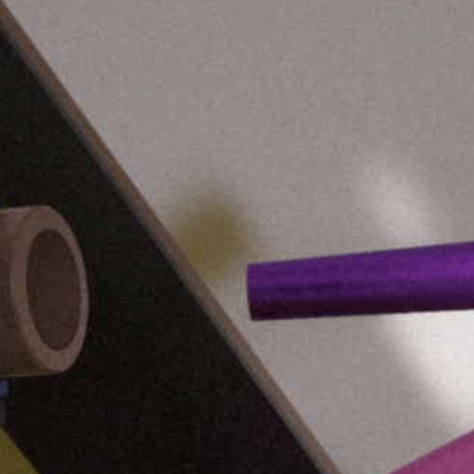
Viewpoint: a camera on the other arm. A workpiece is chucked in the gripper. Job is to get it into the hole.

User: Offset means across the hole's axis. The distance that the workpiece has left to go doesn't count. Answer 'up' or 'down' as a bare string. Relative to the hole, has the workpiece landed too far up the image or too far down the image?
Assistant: down
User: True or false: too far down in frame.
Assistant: True
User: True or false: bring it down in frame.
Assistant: False
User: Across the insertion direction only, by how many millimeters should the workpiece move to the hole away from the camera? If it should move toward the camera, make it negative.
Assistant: -2.4 mm
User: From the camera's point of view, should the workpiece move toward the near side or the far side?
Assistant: Toward the near side.
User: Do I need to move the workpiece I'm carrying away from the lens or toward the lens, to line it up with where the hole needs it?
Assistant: I need to move it toward the lens.
